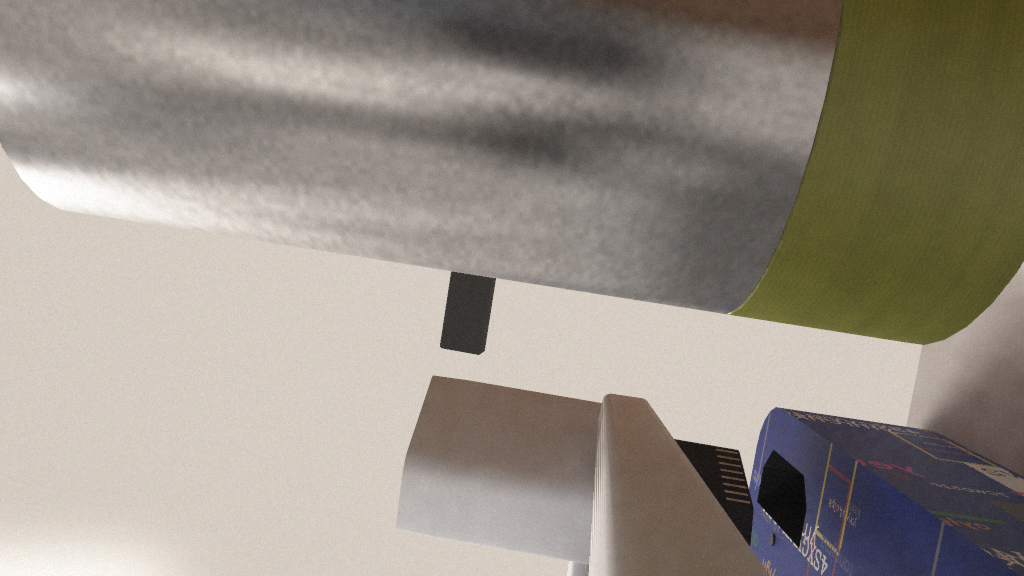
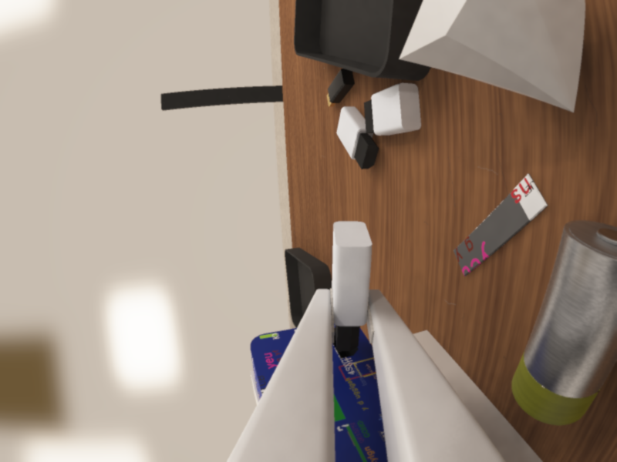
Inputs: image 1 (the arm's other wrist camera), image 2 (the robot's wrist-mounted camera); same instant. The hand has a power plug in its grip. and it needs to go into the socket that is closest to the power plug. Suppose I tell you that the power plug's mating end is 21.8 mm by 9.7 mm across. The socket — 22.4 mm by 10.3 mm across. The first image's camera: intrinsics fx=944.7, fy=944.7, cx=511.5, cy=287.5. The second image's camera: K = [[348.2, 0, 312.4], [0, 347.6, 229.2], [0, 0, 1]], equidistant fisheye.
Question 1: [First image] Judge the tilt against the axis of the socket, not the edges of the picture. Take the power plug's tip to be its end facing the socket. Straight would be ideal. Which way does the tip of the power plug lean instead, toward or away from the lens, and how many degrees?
Toward the lens, 3°

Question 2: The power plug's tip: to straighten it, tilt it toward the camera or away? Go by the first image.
Away, by 3°.

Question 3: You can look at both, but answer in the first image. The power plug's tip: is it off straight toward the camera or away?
Toward, by 3°.

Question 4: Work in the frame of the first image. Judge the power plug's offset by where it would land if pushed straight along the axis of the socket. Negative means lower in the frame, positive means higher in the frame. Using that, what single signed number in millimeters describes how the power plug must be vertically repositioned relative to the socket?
+2.6 mm

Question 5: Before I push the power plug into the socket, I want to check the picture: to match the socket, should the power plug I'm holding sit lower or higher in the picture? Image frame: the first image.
higher

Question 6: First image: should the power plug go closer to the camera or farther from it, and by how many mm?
farther from the camera, 5.7 mm
